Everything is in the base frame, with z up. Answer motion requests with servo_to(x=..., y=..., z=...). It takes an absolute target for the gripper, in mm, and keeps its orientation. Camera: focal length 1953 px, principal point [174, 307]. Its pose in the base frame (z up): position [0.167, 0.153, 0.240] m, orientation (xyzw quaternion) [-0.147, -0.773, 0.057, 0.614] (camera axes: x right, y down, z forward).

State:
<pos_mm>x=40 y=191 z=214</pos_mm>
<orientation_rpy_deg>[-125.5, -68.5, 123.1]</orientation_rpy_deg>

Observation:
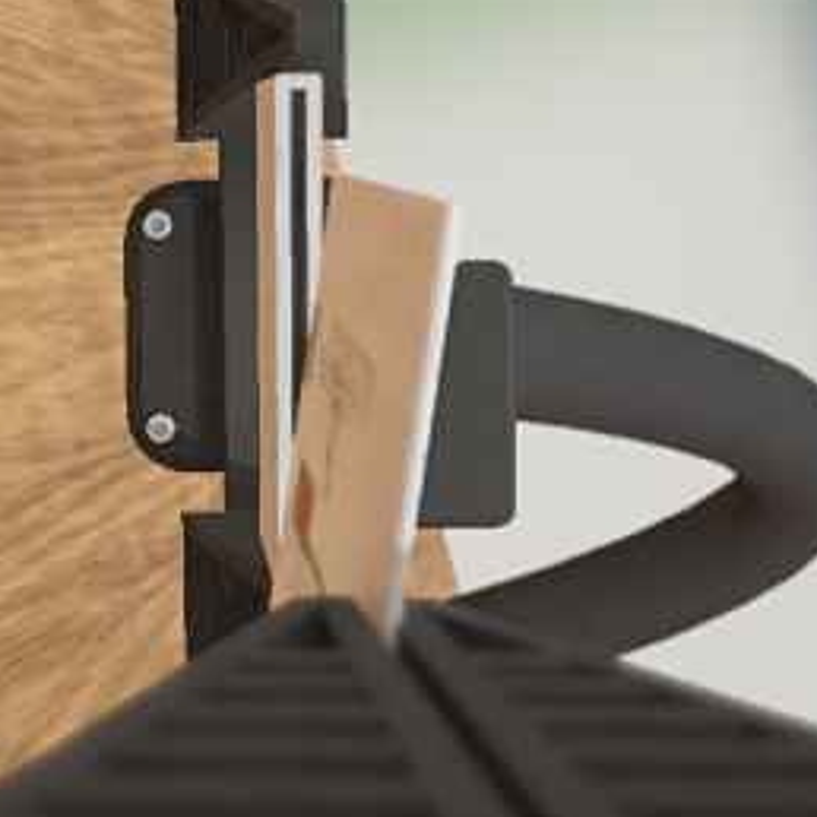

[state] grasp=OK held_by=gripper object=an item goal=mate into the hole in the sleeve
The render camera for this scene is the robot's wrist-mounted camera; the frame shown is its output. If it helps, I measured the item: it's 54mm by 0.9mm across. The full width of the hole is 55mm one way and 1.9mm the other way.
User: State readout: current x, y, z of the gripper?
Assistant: x=40 y=191 z=214
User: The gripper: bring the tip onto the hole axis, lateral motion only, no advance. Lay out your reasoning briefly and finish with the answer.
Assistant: Now at x=40 y=191 z=214
Move by x=-1 y=-7 z=3
x: 40 - 1 = 39
y: 191 - 7 = 184
z: 214 + 3 = 217
Answer: servo_to(x=39, y=184, z=217)
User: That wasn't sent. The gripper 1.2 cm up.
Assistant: servo_to(x=40, y=191, z=226)
